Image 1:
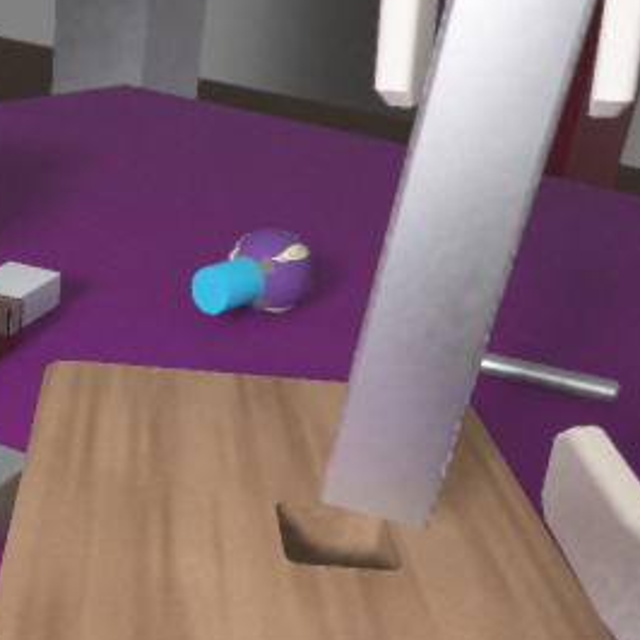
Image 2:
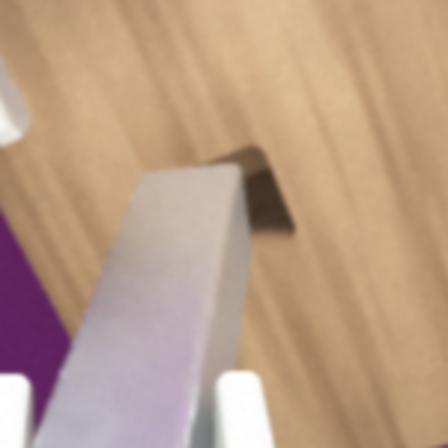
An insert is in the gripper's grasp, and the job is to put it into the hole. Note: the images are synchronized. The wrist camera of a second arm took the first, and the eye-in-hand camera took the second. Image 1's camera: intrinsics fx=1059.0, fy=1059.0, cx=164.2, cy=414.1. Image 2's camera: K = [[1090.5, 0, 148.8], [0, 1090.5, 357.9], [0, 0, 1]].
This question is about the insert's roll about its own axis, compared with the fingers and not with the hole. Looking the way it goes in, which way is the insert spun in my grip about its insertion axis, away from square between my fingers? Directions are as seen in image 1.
Counterclockwise
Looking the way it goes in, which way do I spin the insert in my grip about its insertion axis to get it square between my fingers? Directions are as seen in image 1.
Clockwise
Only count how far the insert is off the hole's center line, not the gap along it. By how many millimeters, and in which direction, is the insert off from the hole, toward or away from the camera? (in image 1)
4 mm toward the camera
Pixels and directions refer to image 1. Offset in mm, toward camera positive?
4 mm
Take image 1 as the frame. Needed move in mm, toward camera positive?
-4 mm
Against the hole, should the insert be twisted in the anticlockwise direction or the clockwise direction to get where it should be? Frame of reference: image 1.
anticlockwise
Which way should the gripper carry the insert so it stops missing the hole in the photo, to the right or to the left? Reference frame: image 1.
It should carry it to the left.
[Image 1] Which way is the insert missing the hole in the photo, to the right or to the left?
It's missing it to the right.
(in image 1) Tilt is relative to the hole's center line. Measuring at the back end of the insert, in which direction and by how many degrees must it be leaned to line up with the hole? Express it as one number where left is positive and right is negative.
+4°
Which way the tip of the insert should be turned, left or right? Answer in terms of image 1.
It should be turned to the right.
